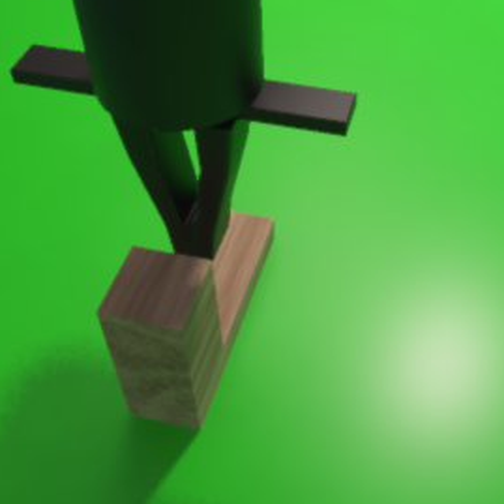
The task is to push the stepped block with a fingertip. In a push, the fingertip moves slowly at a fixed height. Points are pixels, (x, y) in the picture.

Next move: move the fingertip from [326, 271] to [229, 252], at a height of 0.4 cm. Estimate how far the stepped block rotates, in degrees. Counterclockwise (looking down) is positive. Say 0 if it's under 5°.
22
